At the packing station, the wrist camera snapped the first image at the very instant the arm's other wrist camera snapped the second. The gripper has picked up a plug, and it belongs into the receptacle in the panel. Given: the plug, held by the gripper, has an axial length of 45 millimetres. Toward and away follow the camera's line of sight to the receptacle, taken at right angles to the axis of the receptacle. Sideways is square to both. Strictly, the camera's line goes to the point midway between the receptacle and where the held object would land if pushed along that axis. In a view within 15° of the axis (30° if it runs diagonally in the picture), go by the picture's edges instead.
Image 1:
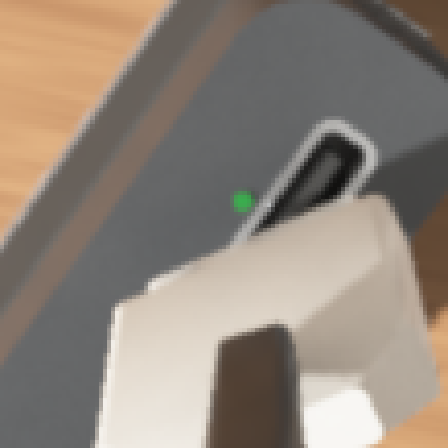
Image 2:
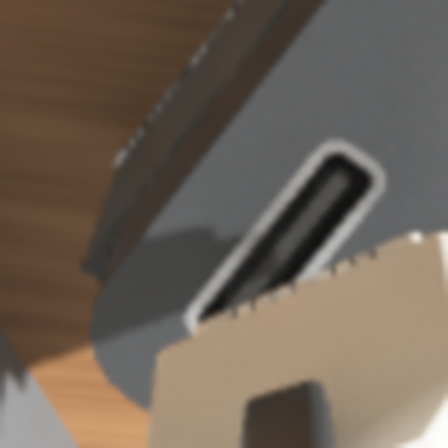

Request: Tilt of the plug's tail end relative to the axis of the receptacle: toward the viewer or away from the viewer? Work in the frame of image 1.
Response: Away
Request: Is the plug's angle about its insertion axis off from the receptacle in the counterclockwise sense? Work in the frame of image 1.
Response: No.
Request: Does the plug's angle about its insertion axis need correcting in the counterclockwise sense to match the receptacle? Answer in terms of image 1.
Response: Yes.
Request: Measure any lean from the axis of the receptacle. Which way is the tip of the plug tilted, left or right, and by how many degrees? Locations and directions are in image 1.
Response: Right, 6 degrees
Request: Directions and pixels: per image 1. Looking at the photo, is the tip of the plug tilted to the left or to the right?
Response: To the right.
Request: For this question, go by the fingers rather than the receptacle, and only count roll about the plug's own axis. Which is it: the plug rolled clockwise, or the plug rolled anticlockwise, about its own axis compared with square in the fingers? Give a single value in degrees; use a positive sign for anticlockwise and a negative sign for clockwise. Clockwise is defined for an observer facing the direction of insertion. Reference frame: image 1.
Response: 6
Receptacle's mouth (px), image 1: (284, 229)
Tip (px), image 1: (260, 258)
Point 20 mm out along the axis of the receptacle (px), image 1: (306, 282)
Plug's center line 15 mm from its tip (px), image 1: (262, 314)
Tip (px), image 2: (314, 301)
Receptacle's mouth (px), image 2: (283, 251)
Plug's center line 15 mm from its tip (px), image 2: (318, 361)
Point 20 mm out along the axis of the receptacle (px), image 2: (268, 341)
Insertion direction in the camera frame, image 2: [0.10, -0.40, 0.91]
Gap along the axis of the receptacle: 11 mm
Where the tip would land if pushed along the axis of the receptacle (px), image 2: (321, 253)
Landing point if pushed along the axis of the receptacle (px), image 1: (251, 230)
